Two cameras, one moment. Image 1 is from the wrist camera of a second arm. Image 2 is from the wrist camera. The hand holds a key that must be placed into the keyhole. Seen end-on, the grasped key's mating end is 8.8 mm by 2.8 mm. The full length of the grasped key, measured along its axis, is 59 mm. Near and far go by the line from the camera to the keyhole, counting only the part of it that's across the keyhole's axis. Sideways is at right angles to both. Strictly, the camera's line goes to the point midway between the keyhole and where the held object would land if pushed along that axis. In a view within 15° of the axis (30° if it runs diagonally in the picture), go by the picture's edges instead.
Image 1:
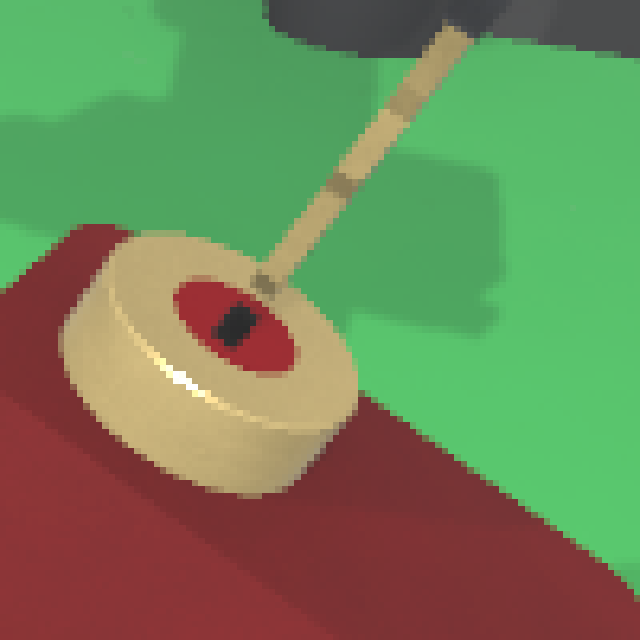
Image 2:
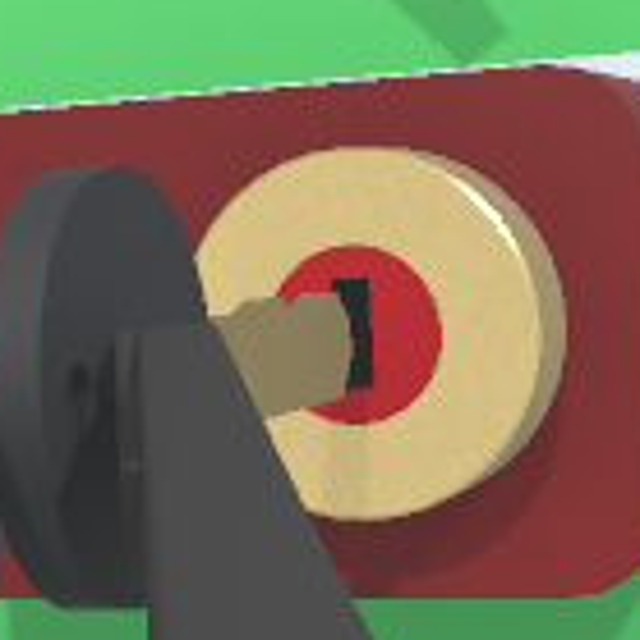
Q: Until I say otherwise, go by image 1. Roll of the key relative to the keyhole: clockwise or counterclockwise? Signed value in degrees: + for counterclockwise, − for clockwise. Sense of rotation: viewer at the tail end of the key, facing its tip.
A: 0
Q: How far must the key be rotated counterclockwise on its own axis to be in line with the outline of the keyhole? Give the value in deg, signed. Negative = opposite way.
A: 0
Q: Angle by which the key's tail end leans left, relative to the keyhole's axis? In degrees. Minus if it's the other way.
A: 0
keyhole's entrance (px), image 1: (235, 325)
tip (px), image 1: (264, 287)
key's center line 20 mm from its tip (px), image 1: (385, 130)
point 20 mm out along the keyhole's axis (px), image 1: (350, 174)
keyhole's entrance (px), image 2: (353, 335)
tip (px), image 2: (334, 339)
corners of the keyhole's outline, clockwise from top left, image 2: (330, 279), (368, 277), (375, 390), (338, 392)
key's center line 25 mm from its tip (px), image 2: (224, 362)
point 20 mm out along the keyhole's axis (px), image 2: (274, 352)
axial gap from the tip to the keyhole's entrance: 5 mm
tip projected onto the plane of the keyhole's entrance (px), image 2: (354, 334)
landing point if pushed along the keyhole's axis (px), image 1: (235, 325)
